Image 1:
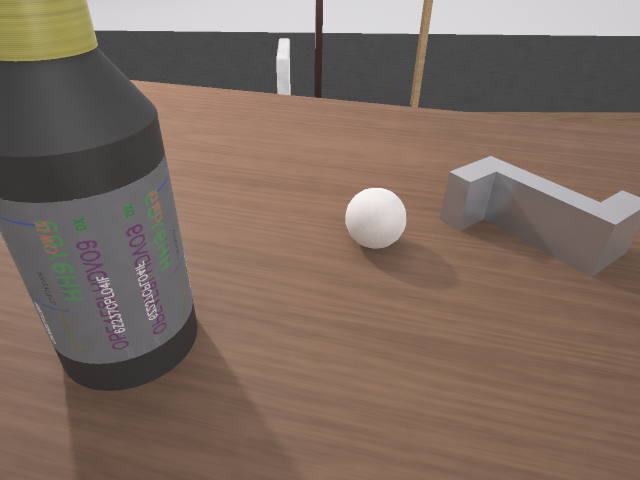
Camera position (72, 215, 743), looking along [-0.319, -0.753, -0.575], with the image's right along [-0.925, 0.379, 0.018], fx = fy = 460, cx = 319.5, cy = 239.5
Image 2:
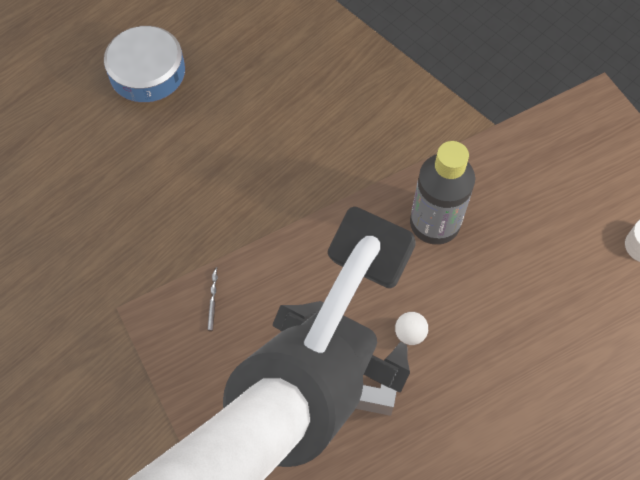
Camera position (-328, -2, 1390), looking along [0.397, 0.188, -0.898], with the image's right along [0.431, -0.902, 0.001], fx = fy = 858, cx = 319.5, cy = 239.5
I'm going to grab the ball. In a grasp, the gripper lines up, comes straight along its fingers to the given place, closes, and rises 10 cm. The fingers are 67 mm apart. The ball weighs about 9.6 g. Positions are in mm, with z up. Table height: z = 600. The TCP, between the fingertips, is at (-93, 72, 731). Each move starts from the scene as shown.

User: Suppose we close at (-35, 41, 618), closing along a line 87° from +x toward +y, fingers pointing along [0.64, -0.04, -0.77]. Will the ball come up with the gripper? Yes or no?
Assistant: Yes

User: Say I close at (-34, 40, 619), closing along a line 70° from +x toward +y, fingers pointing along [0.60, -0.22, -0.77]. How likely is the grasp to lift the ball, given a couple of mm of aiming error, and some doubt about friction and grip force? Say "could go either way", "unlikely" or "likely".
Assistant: likely

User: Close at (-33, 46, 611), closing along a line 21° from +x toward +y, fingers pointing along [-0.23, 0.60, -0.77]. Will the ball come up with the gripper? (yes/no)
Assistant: yes
